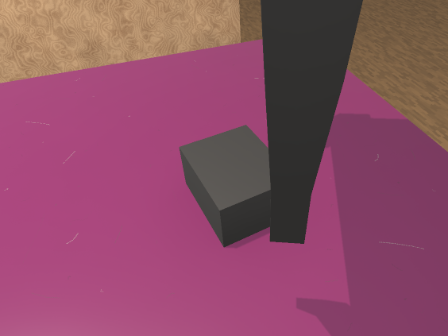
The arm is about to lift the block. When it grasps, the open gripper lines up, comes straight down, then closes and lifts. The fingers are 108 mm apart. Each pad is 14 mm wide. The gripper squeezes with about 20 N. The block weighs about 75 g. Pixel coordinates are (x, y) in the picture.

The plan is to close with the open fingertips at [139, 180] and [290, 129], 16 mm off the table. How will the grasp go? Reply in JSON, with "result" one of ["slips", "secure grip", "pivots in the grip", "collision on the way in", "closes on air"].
{"result": "secure grip"}
